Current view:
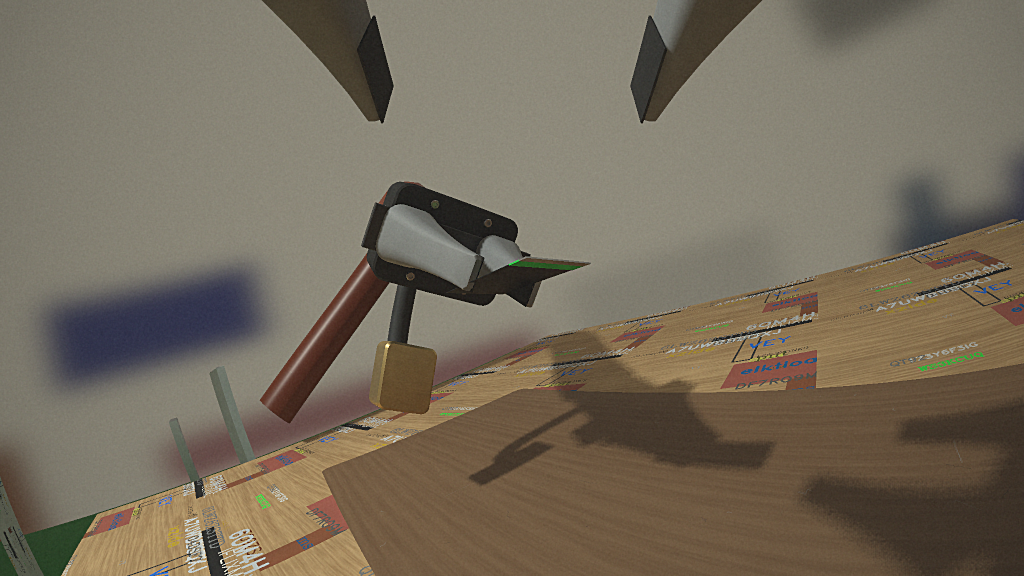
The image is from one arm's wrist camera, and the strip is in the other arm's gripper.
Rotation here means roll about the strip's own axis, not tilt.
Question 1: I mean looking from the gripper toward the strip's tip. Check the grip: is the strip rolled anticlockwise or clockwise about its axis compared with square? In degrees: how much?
Clockwise, 13°
